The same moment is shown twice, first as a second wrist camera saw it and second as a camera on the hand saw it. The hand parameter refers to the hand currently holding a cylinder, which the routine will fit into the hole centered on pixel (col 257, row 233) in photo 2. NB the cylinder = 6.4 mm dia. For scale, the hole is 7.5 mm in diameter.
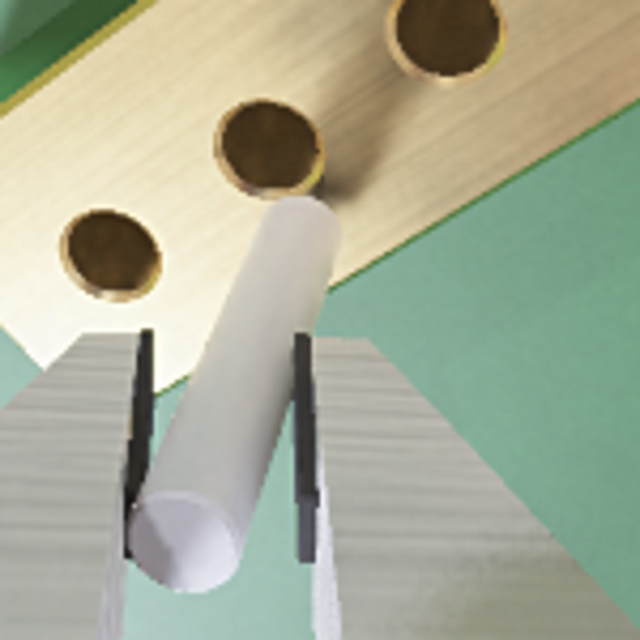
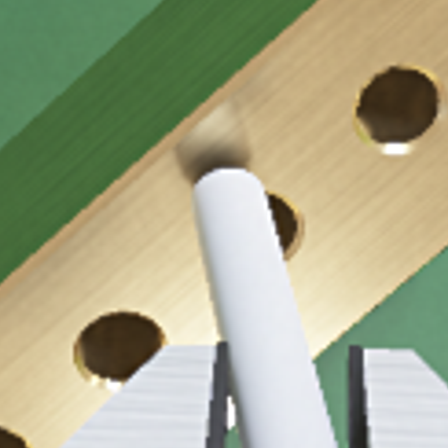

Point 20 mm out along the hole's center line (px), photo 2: x=303, y=360
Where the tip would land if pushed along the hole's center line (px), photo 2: x=222, y=183
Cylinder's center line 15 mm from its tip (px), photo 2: x=253, y=306
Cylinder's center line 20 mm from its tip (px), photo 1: x=253, y=358

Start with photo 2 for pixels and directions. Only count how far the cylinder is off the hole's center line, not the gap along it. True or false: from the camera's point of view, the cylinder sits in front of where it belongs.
True
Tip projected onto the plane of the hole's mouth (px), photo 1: x=307, y=216
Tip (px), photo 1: x=301, y=233
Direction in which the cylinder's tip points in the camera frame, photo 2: [-0.17, -0.55, 0.82]
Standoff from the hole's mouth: 2.6 mm
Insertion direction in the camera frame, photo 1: [0.23, -0.44, 0.87]
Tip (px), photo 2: x=226, y=197
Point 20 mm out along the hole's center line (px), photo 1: x=208, y=287
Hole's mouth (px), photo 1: x=268, y=150

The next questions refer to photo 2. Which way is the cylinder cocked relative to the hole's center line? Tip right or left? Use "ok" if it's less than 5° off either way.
ok

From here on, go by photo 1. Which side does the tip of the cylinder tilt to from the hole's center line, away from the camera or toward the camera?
Away

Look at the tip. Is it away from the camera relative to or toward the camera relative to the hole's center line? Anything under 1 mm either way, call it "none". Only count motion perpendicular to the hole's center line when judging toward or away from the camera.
Away

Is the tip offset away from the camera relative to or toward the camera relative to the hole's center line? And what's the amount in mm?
4.1 mm away
